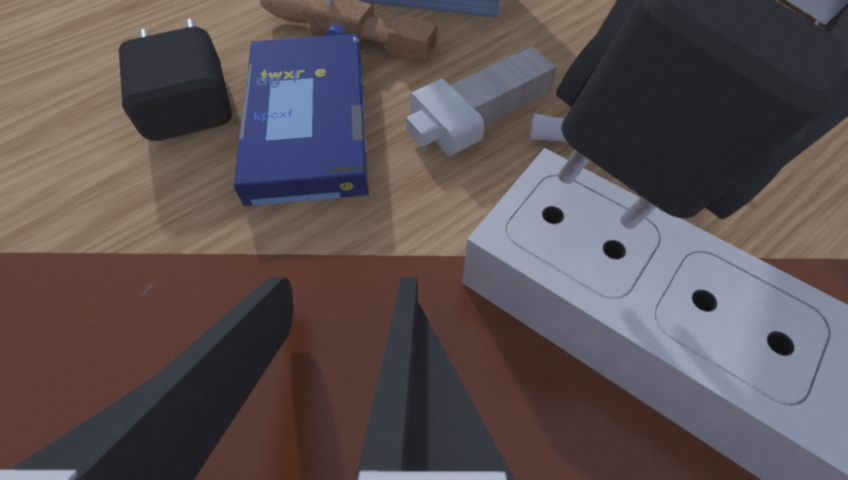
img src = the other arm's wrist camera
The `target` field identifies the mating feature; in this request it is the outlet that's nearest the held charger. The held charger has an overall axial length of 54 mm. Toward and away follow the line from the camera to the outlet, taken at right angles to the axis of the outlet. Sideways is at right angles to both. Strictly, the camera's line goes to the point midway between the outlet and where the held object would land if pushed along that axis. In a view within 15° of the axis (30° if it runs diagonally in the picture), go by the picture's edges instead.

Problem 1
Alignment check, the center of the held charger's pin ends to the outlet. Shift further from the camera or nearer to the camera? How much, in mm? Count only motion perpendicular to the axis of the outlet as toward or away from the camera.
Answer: 0.4 mm nearer

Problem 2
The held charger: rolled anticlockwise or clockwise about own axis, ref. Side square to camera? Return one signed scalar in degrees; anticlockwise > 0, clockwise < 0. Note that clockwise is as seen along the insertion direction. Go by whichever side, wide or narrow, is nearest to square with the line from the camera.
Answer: 3.3

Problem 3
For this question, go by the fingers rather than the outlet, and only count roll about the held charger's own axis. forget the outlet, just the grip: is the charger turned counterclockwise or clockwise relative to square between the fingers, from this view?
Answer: counterclockwise

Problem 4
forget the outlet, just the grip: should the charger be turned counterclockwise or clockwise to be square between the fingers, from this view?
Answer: clockwise

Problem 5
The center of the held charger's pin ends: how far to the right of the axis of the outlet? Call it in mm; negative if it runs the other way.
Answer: -0.5

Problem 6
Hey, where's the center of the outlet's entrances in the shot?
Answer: (583, 232)

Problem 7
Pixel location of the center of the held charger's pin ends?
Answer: (595, 200)

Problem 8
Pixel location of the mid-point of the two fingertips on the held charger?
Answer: (647, 141)

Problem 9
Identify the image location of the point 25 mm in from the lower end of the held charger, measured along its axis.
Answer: (651, 136)

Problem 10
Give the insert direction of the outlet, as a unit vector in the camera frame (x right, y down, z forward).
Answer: [0.01, 0.53, 0.85]

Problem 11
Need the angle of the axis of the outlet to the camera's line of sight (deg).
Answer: 36.6

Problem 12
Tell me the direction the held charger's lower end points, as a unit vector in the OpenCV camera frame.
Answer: [-0.19, 0.48, 0.85]

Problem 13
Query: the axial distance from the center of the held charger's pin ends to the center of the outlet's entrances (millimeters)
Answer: 14.0

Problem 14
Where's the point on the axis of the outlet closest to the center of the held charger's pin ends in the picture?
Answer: (596, 202)

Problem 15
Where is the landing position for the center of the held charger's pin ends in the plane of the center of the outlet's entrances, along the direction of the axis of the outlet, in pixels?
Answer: (581, 230)
